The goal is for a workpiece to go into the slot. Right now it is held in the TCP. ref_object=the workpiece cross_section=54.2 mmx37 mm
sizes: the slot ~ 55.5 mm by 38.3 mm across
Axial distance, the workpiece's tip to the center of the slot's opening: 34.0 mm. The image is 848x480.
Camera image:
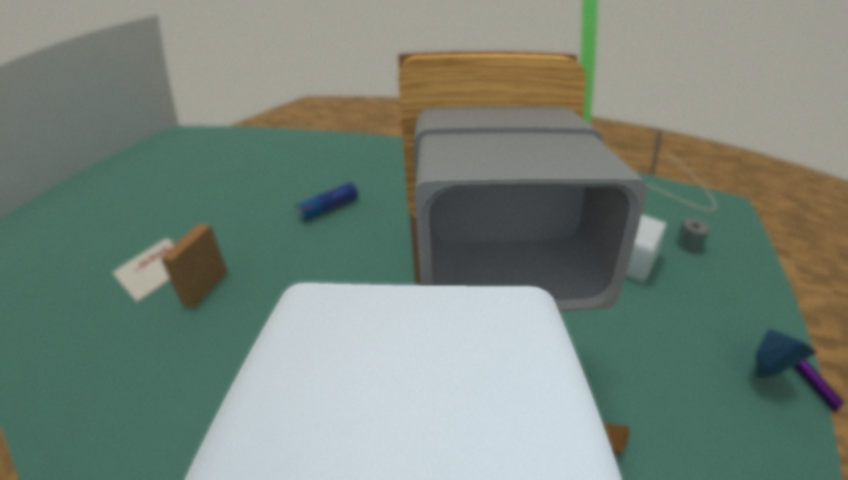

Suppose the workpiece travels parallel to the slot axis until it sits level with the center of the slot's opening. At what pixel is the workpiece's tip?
(421, 264)

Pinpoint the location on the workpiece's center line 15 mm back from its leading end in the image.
(413, 416)

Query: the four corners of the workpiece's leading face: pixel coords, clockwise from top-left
(274, 281), (561, 285), (531, 414), (307, 408)

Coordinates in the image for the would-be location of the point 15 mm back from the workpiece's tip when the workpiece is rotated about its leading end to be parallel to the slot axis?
(414, 422)

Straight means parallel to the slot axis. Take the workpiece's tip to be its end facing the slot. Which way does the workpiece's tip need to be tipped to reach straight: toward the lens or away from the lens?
Toward the lens, by 7°.

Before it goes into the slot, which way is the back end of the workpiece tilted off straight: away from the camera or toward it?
The back end is tilted 7° toward the camera.

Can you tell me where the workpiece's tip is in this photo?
(417, 360)

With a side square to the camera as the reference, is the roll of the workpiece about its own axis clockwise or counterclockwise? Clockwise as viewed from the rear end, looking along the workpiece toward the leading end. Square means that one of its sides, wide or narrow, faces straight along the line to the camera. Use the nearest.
Counterclockwise

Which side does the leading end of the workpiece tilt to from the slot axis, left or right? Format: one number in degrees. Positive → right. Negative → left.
-1

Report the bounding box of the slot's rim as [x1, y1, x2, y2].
[427, 190, 637, 310]

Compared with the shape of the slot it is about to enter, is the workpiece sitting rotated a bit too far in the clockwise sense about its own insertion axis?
Yes

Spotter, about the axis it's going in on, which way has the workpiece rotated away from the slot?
Clockwise

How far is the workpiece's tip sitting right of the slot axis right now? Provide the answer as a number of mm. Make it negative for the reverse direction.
-30.4

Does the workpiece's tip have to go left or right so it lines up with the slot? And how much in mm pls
30.4 mm right

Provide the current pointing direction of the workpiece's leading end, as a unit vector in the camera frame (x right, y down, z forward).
[0.03, -0.43, 0.90]

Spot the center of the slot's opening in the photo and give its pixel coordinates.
(532, 254)
